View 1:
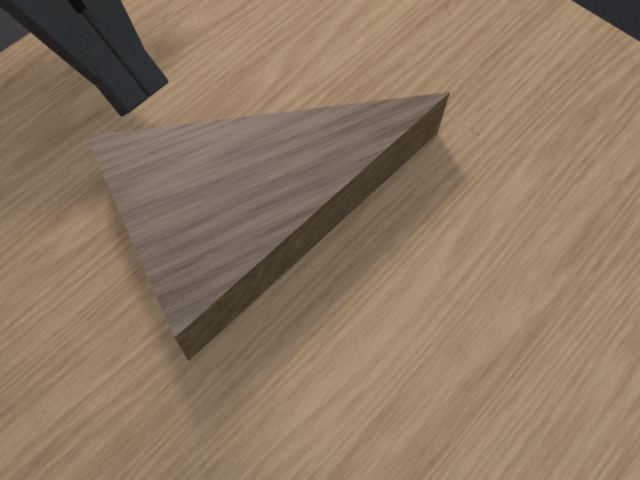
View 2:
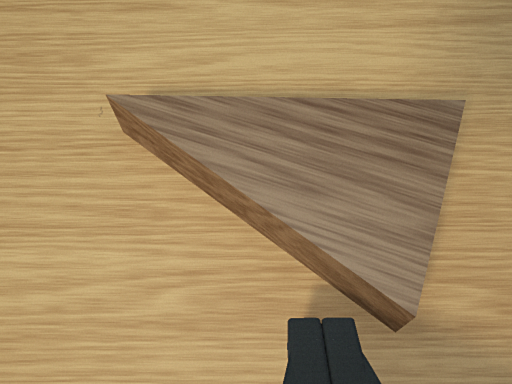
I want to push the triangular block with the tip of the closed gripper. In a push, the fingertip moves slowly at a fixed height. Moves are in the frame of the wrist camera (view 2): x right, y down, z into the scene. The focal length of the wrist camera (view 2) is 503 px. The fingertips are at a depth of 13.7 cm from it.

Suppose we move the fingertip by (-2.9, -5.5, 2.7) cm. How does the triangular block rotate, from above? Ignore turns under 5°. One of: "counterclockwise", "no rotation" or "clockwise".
clockwise

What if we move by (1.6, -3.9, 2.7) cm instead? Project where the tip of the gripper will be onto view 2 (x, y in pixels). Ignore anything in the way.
(358, 189)
